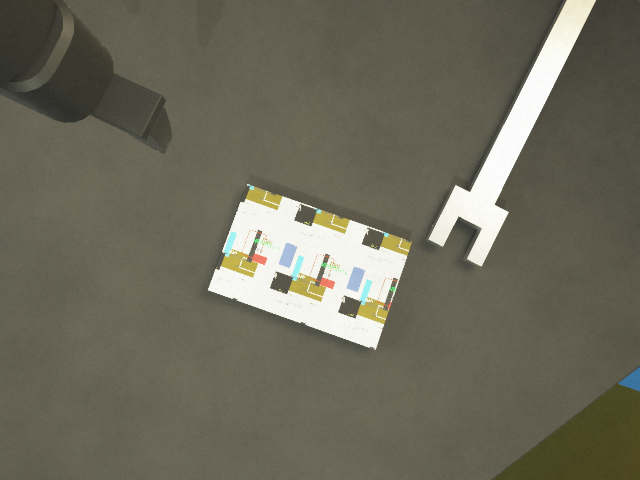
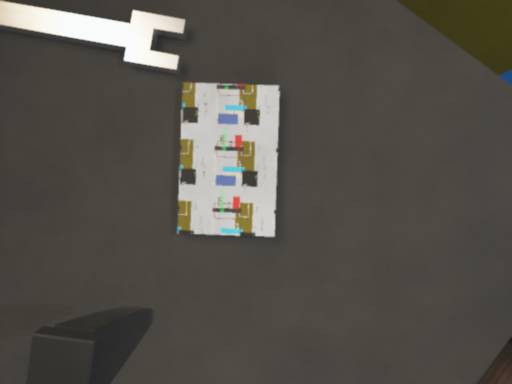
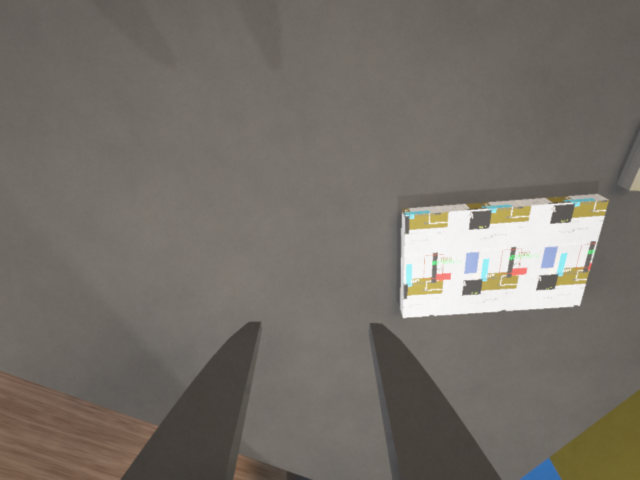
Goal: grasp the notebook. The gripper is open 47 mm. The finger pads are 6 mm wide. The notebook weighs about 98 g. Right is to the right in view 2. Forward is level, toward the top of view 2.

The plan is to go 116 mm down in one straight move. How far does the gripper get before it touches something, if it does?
About 109 mm
